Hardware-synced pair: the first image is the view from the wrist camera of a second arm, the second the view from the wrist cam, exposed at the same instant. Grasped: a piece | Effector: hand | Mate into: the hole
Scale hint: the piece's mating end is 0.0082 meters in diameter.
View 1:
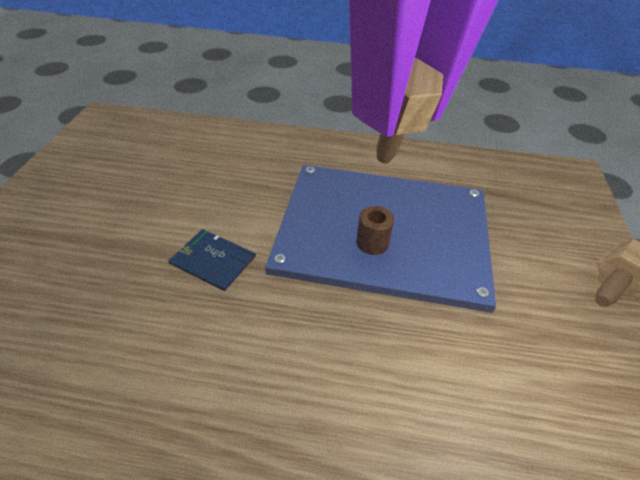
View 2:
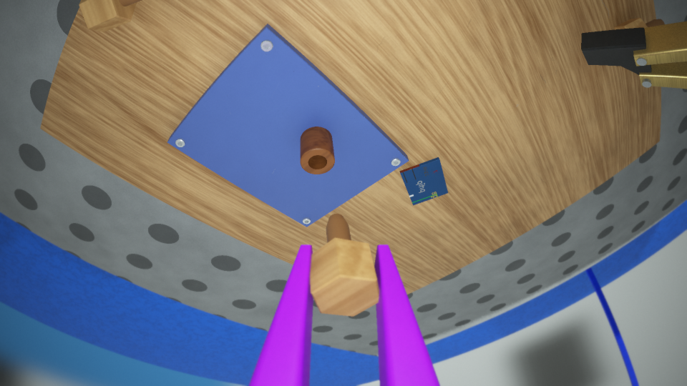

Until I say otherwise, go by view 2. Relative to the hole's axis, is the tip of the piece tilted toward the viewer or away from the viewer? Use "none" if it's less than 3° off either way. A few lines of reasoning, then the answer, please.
If it were straight, the piece would be seen about 52° from end-on
It's seen about 41° from end-on
Its rear end leans 52 - 41 = 11° toward the viewer, so its tip points away from the viewer
=> Away

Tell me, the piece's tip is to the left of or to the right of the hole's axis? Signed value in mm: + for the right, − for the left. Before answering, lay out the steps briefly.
Tip at (336, 219), hole at (317, 162)
Gap along the axis ≈ 35.5 mm
Pushed straight in, it lands at (329, 156)
Its miss has a component of 12.3 px to the right
Scale that way ≈ 2.26 px/mm
Offset = 12.3 / 2.26 = 5.4 mm
=> 5.4

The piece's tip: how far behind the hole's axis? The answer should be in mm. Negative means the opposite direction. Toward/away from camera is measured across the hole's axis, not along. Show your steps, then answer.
View 2: tip at (336, 219), hole at (317, 162)
View 1: tip at (383, 158), hole at (376, 216)
Let g be the gap along the axis, d the offset away from view 2's camera, and s the offset to the right in view 2
s ≈ 5.5 mm
In view 2 it looks 21.1 mm out along the axis: 0.66 g + 0.75 d - 0.02 s = 21.1
In view 1 it looks -1.1 mm across the axis (right is positive): -0.78 d - 0.63 s = -1.1
Solving: g = 35.6 mm, d = -3.0 mm
=> -3.0
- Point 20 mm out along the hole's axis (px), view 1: (382, 181)
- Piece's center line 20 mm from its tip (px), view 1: (399, 115)
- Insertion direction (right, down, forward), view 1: [-0.03, 0.69, 0.72]
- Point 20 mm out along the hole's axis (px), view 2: (319, 195)
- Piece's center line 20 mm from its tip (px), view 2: (341, 259)
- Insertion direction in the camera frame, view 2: [-0.10, -0.72, 0.68]
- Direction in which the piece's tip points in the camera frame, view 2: [-0.11, -0.58, 0.81]
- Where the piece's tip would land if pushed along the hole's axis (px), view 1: (372, 225)

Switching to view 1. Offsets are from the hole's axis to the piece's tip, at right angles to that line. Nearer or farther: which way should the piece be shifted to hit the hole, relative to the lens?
Farther
